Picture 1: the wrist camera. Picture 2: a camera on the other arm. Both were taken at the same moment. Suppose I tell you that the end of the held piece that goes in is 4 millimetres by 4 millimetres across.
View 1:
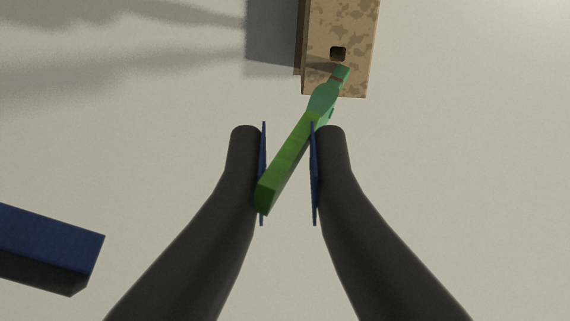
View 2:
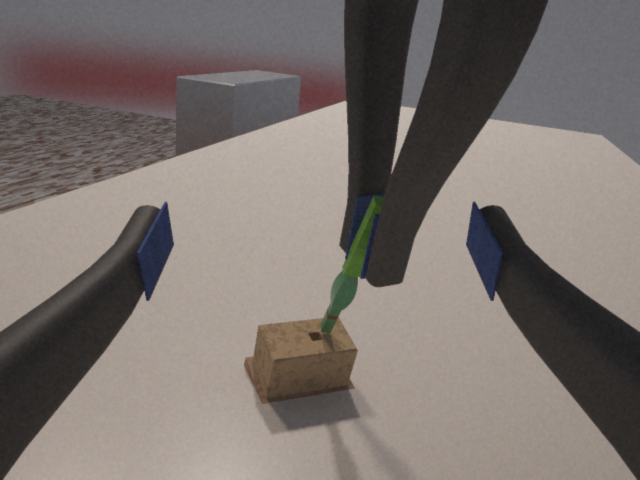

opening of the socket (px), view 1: (337, 54)
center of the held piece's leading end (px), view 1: (342, 71)
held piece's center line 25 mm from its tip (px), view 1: (321, 105)
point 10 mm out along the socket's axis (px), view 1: (340, 68)
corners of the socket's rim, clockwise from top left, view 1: (330, 46), (346, 47), (344, 61), (328, 60)
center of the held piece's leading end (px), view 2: (325, 328)
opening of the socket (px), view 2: (315, 336)
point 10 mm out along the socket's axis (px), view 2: (320, 316)
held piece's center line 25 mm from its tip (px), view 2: (343, 291)
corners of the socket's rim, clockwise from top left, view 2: (307, 332), (318, 331), (323, 339), (311, 341)
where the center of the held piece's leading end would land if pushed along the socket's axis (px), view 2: (324, 331)
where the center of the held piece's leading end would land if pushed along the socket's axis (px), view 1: (342, 69)
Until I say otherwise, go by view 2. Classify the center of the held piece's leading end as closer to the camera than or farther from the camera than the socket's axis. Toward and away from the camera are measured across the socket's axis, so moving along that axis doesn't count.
farther
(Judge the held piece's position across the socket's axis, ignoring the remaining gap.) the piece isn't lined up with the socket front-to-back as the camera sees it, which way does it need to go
forward, toward the camera
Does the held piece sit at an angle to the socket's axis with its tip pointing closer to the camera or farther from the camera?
farther
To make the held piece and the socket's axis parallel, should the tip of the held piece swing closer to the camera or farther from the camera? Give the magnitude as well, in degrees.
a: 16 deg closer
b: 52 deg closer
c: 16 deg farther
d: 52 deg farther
a
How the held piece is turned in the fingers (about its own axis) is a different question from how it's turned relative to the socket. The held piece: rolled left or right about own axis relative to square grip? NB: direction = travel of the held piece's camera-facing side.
left
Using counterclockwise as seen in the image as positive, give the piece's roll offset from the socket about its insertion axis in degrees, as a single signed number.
-12
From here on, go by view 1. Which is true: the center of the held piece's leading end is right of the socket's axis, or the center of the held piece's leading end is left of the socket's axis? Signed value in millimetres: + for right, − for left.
0.6
